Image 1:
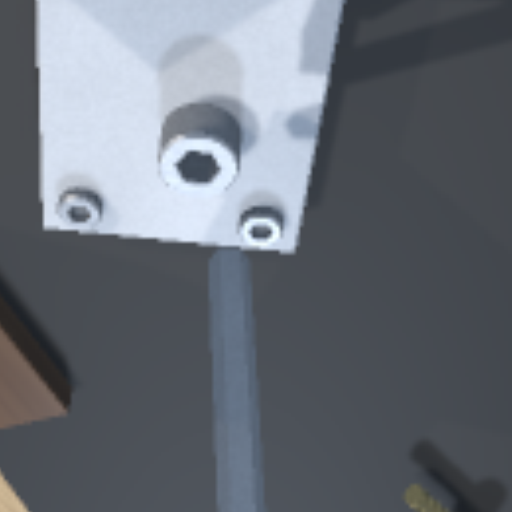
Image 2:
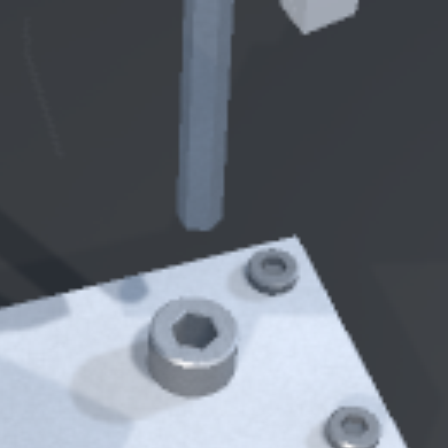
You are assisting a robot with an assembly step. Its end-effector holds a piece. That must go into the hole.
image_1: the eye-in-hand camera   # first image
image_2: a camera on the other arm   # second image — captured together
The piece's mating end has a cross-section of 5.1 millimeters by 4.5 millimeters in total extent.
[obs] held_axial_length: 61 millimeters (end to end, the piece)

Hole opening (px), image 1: [198, 168]
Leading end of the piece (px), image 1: [228, 259]
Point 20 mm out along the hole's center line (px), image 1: [186, 282]
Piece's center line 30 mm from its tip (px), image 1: [238, 458]
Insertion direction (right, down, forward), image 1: [0.09, -0.83, 0.56]
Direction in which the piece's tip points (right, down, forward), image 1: [0.00, -0.83, 0.55]
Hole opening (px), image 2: [194, 329]
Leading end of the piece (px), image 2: [199, 218]
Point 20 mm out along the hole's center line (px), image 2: [204, 216]
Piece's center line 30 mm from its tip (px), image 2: [208, 7]
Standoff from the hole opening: 13.9 mm
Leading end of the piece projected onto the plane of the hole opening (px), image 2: [192, 296]
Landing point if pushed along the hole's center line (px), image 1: [234, 181]
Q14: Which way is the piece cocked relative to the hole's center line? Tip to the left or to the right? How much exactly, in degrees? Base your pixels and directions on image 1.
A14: Left, 5°
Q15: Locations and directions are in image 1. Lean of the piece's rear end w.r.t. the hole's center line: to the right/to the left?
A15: Right
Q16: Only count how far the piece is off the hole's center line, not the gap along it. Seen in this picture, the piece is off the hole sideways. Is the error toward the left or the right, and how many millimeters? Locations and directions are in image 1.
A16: Toward the right, 4.9 mm
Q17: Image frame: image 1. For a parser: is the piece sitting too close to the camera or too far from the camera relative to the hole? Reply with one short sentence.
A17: It is too far from the camera.
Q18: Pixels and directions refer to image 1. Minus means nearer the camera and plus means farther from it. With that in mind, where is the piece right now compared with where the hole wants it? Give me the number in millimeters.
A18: +1.7 mm
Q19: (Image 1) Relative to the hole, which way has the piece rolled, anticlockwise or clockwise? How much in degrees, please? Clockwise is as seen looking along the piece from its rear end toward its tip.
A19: Anticlockwise, 2°
